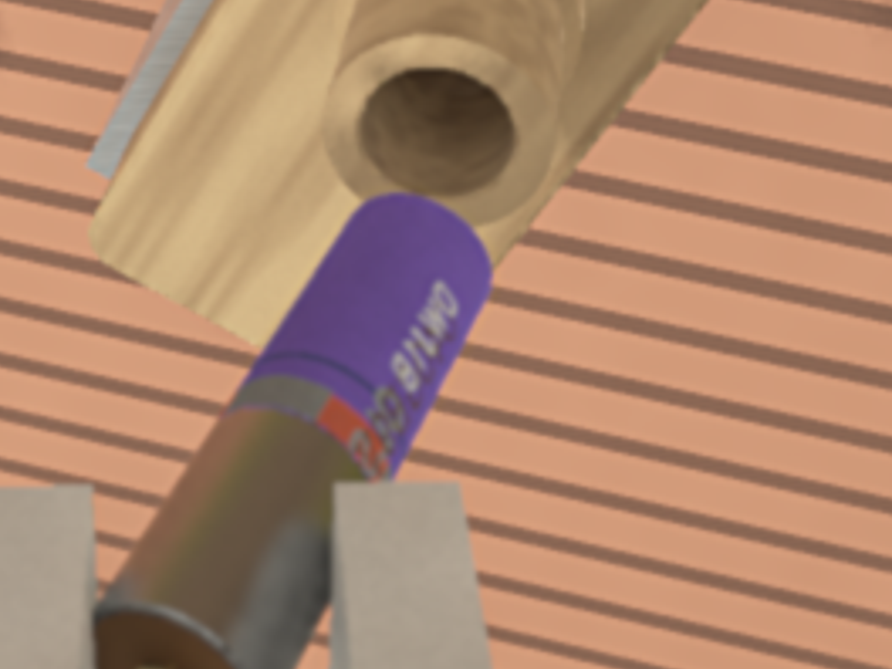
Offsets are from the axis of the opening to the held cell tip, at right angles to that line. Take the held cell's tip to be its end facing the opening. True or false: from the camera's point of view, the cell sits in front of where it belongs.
True
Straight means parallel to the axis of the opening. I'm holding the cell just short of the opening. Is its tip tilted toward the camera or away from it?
Toward the camera.
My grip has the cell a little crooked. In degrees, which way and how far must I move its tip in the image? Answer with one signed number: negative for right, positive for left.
13°
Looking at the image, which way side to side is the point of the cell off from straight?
Right
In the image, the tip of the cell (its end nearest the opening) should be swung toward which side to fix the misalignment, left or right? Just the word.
left
